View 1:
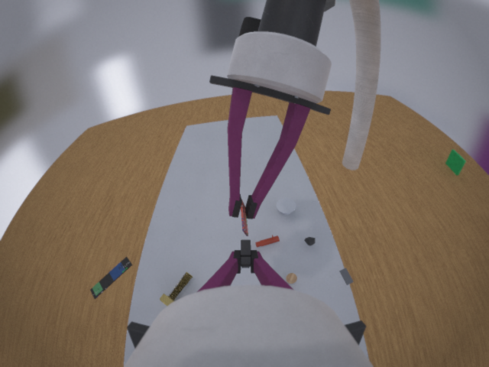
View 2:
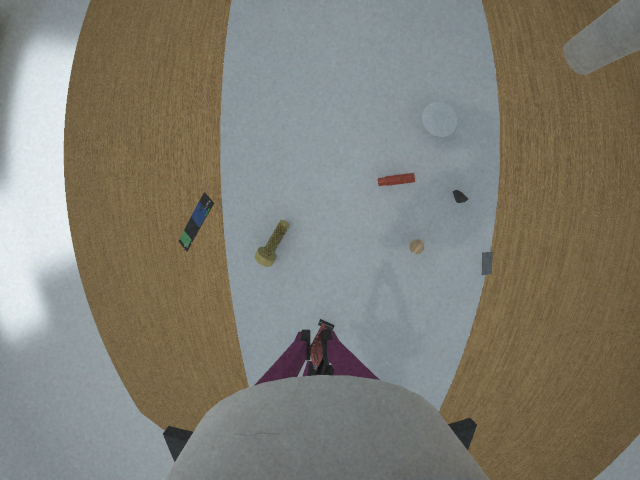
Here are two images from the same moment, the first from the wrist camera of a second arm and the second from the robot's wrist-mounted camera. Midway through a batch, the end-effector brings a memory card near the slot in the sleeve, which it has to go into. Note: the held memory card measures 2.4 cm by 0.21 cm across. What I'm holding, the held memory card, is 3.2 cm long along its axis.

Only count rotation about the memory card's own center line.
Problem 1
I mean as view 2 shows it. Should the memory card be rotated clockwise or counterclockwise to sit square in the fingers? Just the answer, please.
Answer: counterclockwise
